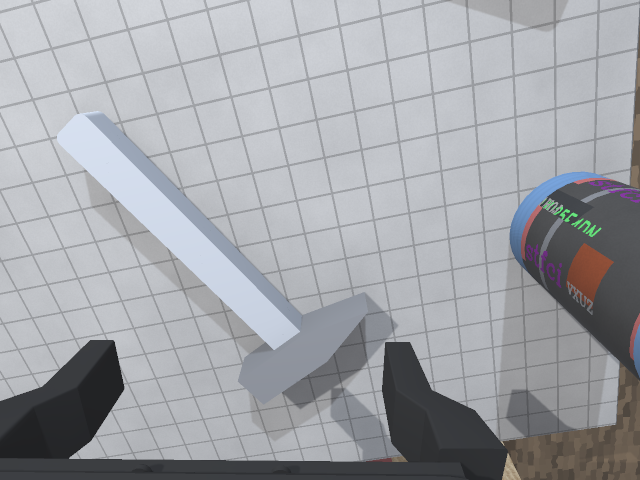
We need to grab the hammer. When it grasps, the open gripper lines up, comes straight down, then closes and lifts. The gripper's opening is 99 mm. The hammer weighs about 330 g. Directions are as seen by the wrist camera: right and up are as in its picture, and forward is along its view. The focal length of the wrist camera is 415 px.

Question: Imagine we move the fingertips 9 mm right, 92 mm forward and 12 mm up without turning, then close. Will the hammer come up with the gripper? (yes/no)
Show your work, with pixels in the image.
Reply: Open fingertips: (208, 298) and (374, 299)
Their height above the table: 8 mm
Way in: clear.
The fingers overlap it by 15 mm from their tips.
Width at the pads: 87 mm
Once gripped, the pads press on it about 15° from head-on.
Weight: about 330 g
Center of mass: (286, 339), 24 mm horizontally from the middle of where it's gripped
The pads can hold that.
Answer: yes

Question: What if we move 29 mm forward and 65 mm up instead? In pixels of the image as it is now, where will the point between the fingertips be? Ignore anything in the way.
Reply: (262, 199)

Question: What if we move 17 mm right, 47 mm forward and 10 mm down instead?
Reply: (301, 356)

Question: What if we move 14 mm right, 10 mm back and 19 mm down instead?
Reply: (285, 428)

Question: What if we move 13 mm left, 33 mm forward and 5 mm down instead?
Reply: (234, 355)

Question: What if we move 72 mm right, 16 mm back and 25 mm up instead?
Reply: (457, 305)

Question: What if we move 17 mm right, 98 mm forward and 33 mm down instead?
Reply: (305, 372)

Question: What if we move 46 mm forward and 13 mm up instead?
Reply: (266, 310)

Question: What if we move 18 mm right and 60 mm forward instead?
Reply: (304, 331)
